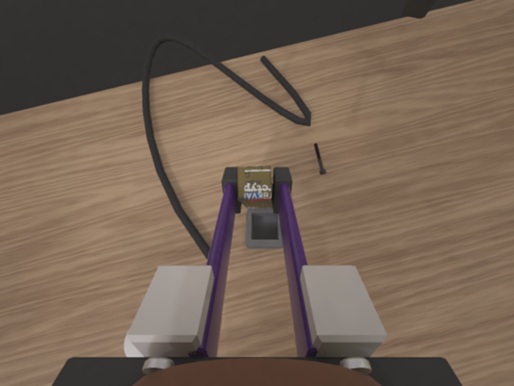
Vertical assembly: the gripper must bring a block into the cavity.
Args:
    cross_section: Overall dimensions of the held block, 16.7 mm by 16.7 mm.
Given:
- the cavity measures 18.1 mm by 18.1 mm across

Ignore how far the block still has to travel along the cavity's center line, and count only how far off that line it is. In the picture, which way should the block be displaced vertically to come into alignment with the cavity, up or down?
Down

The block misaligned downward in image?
No

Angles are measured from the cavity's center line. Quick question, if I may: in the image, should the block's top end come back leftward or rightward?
It should come back 2° rightward.

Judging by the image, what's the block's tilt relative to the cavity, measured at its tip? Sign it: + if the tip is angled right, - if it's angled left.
2°

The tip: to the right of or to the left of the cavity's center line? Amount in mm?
2.8 mm left

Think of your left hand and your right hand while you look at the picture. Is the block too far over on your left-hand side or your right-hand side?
It's too far over on the left-hand side.

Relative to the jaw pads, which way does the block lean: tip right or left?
Right

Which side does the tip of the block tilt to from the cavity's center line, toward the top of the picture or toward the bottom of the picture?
Up

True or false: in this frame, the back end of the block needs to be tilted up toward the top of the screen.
True
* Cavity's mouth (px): (264, 225)
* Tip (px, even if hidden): (259, 195)
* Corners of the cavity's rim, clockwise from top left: (251, 212), (277, 212), (278, 239), (251, 239)
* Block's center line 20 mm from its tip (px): (256, 189)
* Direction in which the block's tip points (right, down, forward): [0.09, 0.21, 0.97]
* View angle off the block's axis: 12 deg
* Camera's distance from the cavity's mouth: 13.7 cm

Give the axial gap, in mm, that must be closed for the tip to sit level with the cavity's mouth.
Unclear when looking along the axis: roughly 0 to 11 mm. A side view would settle it.
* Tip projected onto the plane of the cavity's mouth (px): (260, 199)
